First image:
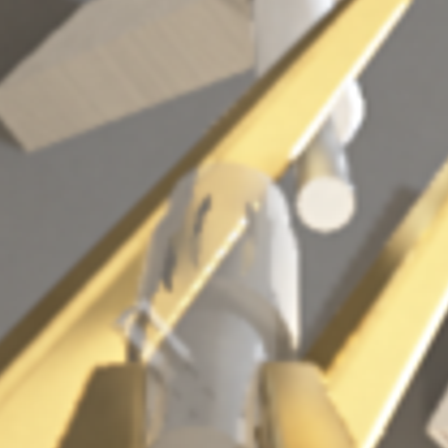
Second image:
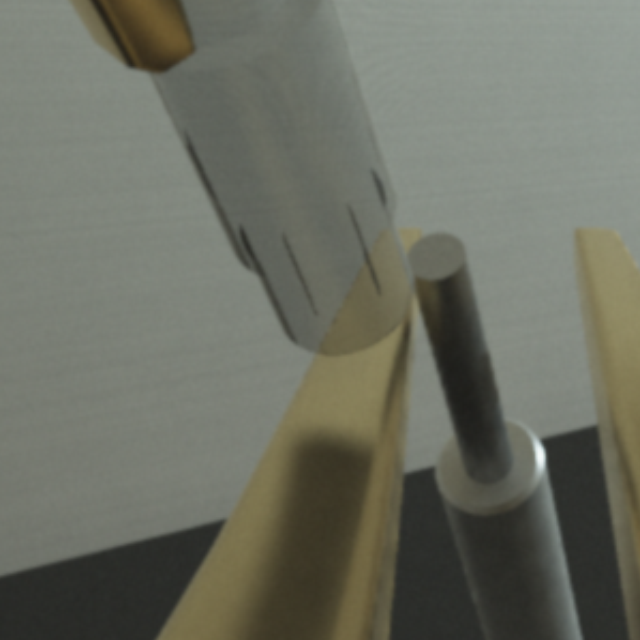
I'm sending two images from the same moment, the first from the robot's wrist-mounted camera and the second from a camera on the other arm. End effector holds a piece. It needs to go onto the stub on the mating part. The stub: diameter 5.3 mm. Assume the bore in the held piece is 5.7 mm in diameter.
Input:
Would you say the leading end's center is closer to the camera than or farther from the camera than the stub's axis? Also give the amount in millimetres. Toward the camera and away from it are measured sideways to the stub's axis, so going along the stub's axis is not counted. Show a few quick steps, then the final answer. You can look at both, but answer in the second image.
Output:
The second image: leading end at [346, 297], stub at [436, 255]
The first image: leading end at [226, 219], stub at [325, 203]
Let g be the gap along the axis, d the offset away from the second image's camera, and s the offset to the right in the second image
s ≈ -8.3 mm
In the second image it looks -1.4 mm out along the axis: 0.66 g + 0.75 d + 0.04 s = -1.4
In the first image it looks -0.2 mm out along the axis: 0.32 g - 0.73 d + 0.6 s = -0.2
Solving: g = 3.9 mm, d = -4.8 mm
Answer: Closer, 4.8 mm
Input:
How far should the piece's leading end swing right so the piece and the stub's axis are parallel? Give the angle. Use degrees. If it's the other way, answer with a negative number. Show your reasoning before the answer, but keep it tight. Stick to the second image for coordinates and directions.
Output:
Leading end at [346, 297]
30 mm back along its center line: [241, 32]
If it were straight, that would be at [254, 22]
The difference has a component of 15.4 px left
At about 14.89 px/mm, that's 15.4 / 14.89 = 1.0 mm
Its tail end leans asin(1.0 / 30) = 2° that way, so its leading end points right
Answer: -2
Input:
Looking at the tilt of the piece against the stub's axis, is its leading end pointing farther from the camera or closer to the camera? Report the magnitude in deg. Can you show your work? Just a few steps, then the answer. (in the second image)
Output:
If it were straight, the piece would be seen about 41° from end-on
It's seen about 39° from end-on
Its tail end leans 41 - 39 = 2° closer to the camera, so its leading end points farther from the camera
Answer: Farther, 2°
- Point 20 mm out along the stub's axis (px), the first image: [338, 277]
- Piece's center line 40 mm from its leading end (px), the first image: [206, 396]
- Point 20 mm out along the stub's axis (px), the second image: [393, 91]
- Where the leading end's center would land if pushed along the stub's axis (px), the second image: [356, 326]
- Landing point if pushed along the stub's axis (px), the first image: [226, 205]
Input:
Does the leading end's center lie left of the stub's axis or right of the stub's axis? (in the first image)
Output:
Left
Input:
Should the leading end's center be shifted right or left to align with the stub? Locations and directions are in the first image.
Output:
Right
